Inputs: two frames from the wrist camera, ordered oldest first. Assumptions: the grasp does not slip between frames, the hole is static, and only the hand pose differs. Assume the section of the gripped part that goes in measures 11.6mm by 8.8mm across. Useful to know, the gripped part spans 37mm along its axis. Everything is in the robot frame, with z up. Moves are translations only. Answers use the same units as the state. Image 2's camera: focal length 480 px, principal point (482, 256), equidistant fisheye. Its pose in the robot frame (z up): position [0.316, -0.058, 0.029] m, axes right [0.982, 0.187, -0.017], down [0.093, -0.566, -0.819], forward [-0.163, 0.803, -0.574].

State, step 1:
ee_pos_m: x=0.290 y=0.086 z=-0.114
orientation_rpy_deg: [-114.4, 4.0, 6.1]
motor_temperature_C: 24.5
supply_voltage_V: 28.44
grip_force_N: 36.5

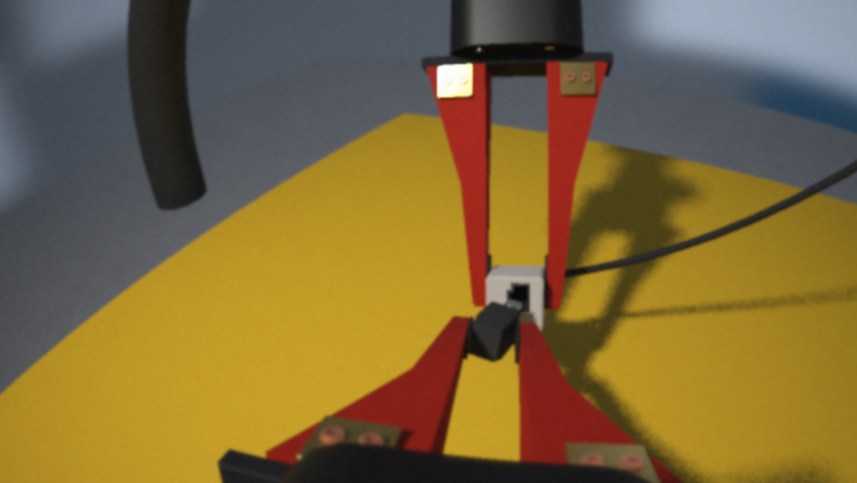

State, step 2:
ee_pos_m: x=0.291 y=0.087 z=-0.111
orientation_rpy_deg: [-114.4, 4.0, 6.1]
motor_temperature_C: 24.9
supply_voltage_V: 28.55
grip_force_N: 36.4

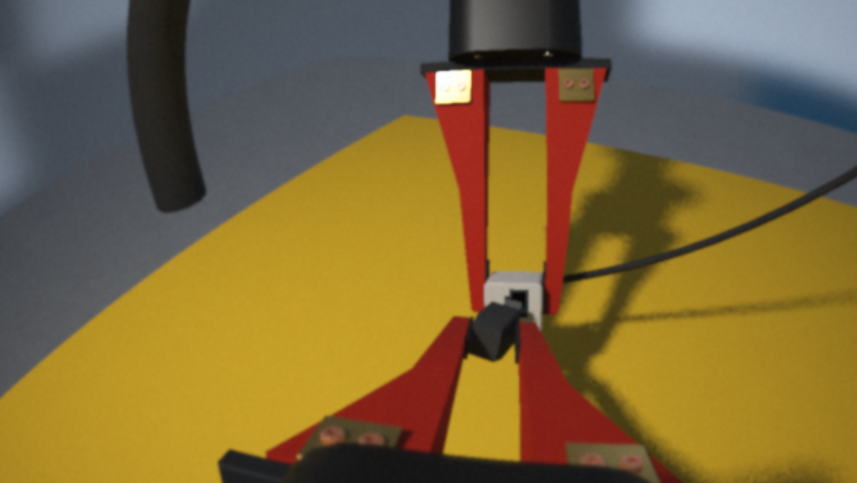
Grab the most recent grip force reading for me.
36.4 N
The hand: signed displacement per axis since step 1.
x=0.001 y=0.001 z=0.003
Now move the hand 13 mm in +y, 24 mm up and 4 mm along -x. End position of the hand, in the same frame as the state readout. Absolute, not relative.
x=0.287 y=0.100 z=-0.087
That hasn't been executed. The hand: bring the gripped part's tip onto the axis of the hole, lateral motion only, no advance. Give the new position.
x=0.293 y=0.087 z=-0.110
